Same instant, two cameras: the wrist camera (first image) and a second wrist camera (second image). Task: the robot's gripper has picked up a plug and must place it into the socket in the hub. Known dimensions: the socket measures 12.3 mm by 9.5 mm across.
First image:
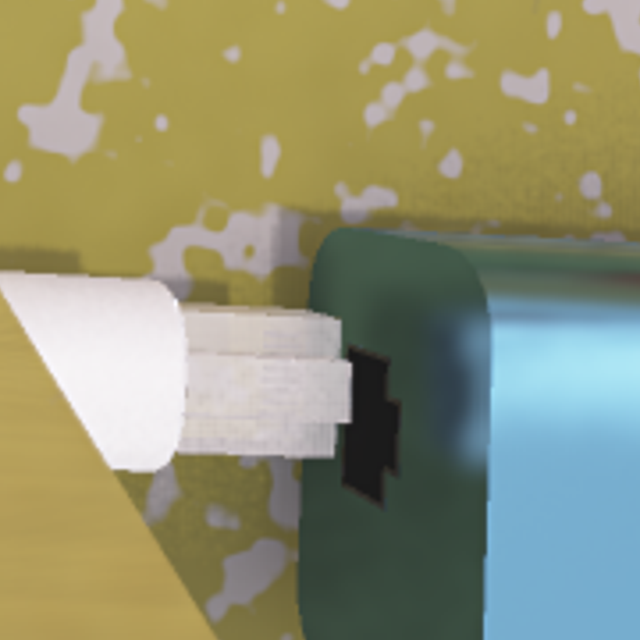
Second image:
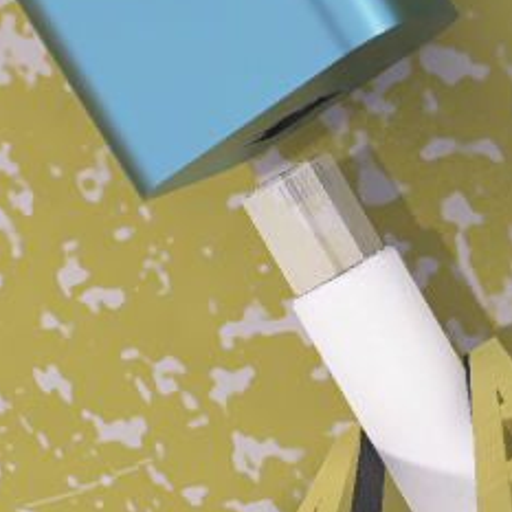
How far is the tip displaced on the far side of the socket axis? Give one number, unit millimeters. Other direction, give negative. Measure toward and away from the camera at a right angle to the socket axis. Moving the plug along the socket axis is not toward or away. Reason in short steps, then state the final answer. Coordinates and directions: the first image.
The first image: tip at [321, 381], socket at [365, 423]
The second image: tip at [284, 175], socket at [295, 117]
Let g be the gap along the axis, d the offset away from the first image's camera, and s the offset downward in the first image
s ≈ -3.5 mm
In the first image it looks 3.4 mm out along the axis: 0.89 g + 0.45 d + 0.01 s = 3.4
In the second image it looks -5.2 mm across the axis (right is positive): 0.59 d + 0.81 s = -5.2
Solving: g = 5.9 mm, d = -4.0 mm
Answer: -4.0
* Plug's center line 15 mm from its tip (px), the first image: [158, 374]
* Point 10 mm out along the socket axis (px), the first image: [259, 420]
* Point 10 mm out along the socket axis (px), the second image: [334, 181]
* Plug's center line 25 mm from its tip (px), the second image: [378, 337]
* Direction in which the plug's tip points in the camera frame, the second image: [-0.50, -0.87, -0.03]
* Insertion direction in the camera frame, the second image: [-0.52, -0.85, -0.05]
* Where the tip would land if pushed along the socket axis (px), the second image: [261, 137]
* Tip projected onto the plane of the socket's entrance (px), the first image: [385, 383]
